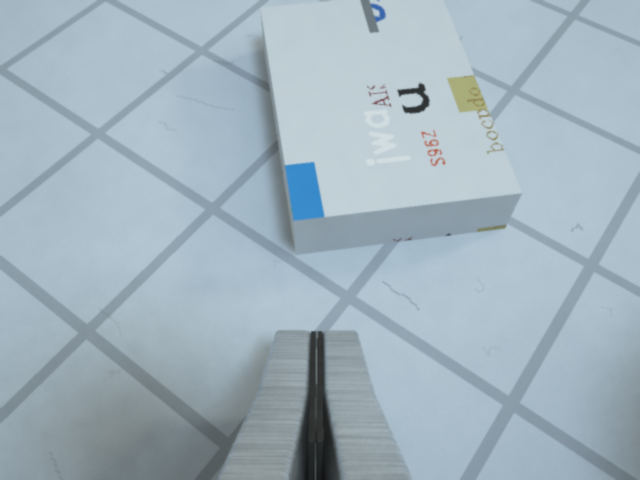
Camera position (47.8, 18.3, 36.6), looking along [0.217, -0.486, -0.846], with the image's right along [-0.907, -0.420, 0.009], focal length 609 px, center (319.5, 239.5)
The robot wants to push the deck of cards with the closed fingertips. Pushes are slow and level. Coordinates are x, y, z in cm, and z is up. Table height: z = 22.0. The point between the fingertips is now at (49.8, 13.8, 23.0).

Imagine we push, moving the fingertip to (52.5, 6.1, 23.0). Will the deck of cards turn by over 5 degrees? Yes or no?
Yes

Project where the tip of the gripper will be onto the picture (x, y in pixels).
(341, 115)

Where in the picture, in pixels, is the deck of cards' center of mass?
(374, 110)

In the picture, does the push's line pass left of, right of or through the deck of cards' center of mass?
Left of it
